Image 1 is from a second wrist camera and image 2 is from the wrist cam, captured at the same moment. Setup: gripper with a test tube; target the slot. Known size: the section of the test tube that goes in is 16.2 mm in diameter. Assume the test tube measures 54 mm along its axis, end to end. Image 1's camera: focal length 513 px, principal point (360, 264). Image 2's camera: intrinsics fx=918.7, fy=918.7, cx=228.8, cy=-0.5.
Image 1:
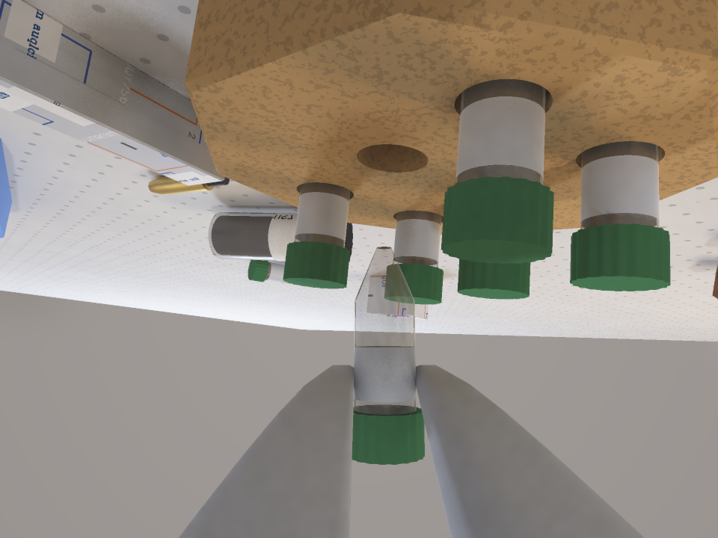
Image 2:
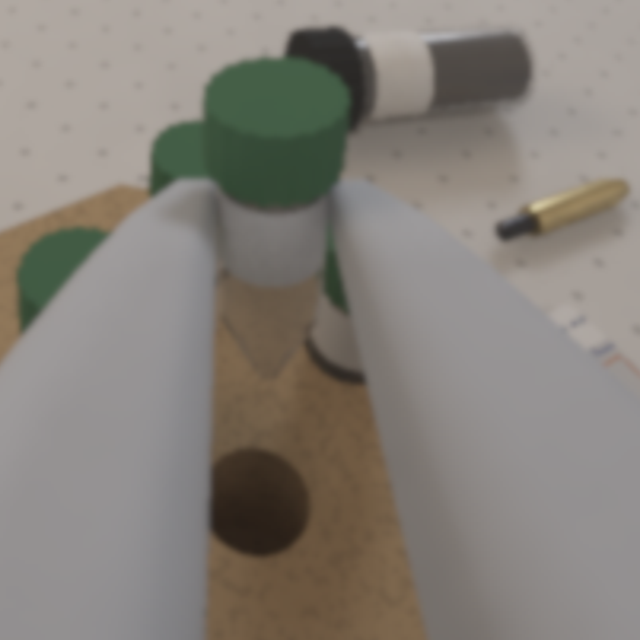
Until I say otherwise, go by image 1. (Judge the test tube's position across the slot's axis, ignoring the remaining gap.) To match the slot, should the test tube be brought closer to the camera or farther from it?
Closer
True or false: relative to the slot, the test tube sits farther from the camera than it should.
True
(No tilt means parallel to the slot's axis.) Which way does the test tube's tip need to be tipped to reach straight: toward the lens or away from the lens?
Away from the lens, by 3°.
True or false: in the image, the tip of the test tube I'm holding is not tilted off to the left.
False
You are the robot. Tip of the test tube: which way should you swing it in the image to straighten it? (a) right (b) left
a
